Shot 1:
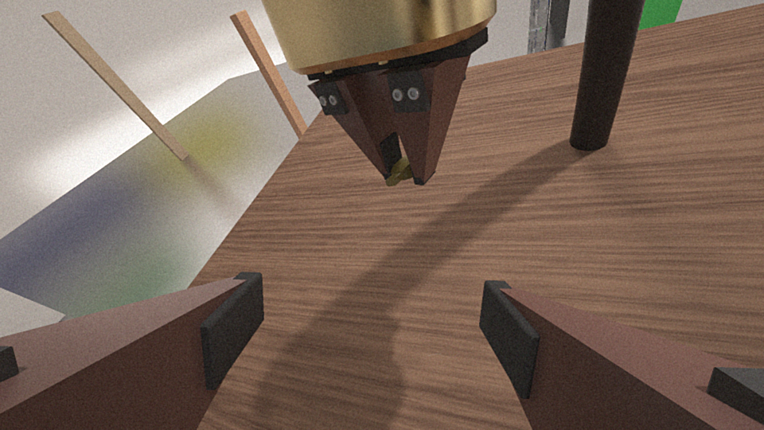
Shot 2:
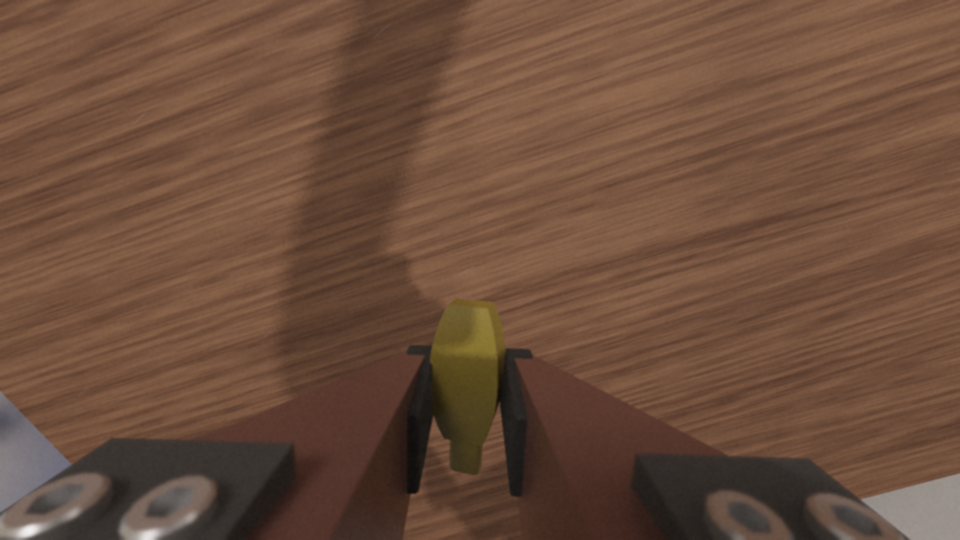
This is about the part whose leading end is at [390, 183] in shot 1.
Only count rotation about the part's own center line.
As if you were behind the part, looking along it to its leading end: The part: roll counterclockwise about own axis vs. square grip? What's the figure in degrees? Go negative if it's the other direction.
-14
